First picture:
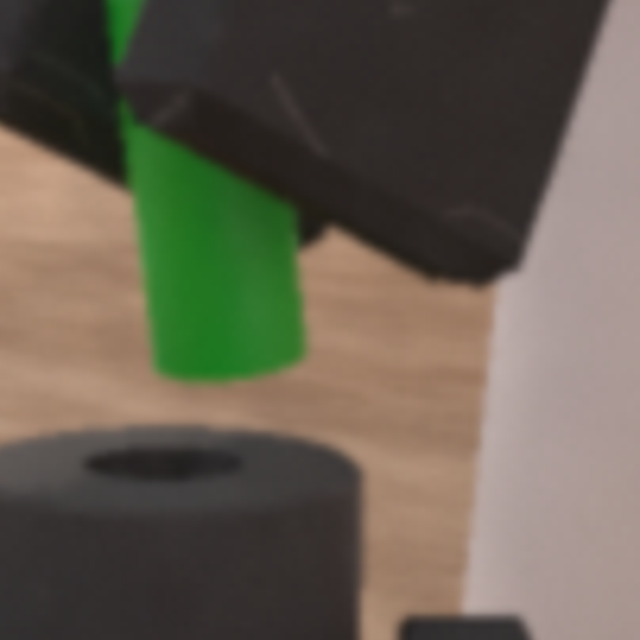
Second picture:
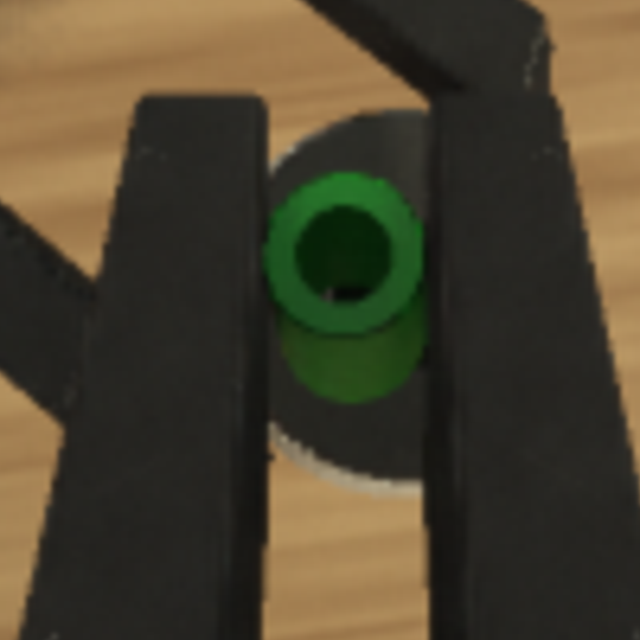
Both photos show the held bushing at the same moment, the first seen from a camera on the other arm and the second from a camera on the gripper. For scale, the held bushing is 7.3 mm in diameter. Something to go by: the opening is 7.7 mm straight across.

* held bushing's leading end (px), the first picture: (230,358)
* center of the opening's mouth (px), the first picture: (164,463)
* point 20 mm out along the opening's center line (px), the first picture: (163,38)
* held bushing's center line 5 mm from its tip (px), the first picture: (219,255)
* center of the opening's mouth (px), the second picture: (407,293)
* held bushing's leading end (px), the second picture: (352,327)
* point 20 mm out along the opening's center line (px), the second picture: (415,283)
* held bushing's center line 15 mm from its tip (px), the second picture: (345,267)
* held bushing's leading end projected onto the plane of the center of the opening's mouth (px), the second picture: (352,328)
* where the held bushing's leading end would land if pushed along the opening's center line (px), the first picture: (230,467)

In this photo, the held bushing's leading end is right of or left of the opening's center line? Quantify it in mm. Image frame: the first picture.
right, 3.1 mm

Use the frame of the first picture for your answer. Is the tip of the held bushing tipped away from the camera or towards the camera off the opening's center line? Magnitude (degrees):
away, 7°

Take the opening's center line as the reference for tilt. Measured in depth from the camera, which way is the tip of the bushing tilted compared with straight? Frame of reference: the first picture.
Away from the camera

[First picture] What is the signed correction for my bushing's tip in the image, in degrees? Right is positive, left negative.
-6°

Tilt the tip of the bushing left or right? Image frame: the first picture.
Left

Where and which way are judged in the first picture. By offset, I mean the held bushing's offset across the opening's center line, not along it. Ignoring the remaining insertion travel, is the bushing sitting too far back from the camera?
No.

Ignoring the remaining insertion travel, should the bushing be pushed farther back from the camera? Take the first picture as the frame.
Yes.

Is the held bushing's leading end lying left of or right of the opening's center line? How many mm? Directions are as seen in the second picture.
left, 2.8 mm

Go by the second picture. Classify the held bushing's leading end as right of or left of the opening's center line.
left

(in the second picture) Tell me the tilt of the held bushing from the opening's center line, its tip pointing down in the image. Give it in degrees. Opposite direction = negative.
9

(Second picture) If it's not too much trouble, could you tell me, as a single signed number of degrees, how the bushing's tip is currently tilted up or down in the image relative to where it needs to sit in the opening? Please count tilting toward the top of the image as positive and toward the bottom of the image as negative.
-9°

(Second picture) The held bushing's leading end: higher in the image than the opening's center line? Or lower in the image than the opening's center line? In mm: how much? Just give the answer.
lower, 1.8 mm
